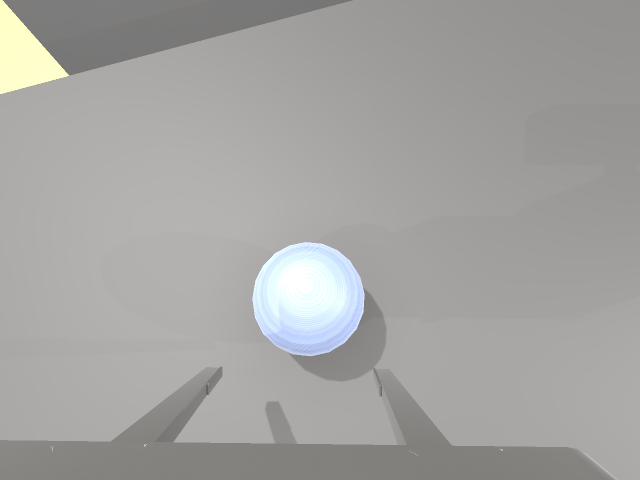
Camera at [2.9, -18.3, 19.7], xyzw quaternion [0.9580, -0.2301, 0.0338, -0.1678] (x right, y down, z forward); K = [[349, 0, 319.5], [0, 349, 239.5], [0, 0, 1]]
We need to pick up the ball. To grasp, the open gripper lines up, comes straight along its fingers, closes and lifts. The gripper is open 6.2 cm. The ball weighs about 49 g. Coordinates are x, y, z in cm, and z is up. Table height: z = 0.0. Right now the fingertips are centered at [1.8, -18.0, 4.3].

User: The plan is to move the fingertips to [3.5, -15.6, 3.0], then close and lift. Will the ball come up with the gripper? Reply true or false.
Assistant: true

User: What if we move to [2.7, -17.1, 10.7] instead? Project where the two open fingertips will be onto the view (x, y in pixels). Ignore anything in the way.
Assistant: [173, 324] and [420, 326]

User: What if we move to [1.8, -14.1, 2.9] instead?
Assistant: [200, 293] and [328, 294]

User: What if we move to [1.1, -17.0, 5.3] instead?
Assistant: [188, 355] and [345, 356]

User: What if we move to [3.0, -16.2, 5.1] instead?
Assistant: [228, 315] and [377, 316]
